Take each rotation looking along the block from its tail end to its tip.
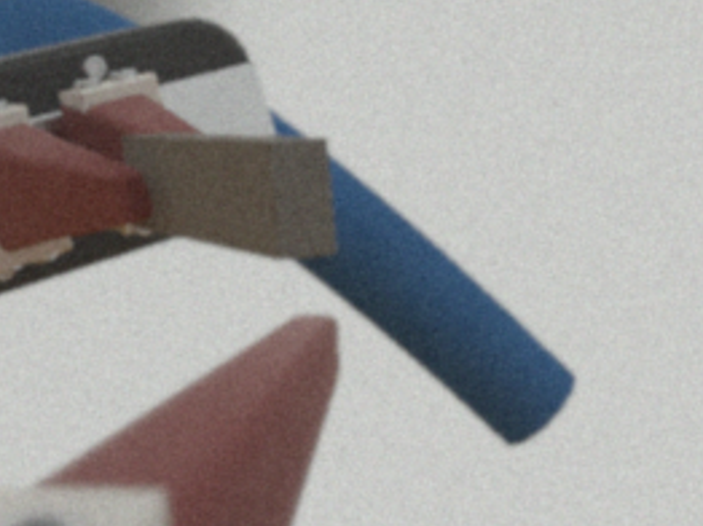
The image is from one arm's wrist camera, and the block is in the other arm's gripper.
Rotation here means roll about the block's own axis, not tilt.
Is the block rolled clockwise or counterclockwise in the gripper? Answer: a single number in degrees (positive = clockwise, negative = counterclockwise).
-11
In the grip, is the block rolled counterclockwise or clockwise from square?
Counterclockwise
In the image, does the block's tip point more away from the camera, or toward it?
Toward
